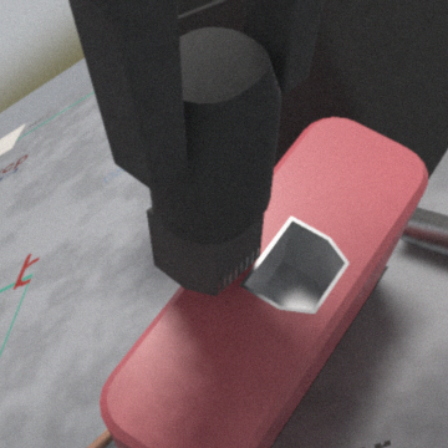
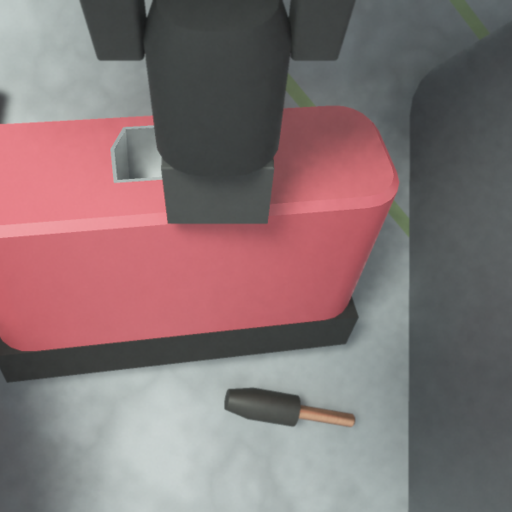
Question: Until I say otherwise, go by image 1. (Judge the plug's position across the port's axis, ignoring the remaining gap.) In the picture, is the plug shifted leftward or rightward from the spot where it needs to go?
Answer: It's shifted leftward.

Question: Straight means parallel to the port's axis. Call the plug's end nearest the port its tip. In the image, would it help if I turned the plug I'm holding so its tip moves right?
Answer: No

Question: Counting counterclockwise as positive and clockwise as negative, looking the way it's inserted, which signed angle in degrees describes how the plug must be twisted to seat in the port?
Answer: 9°

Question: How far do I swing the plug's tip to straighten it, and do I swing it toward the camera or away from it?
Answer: 6°, away from the camera
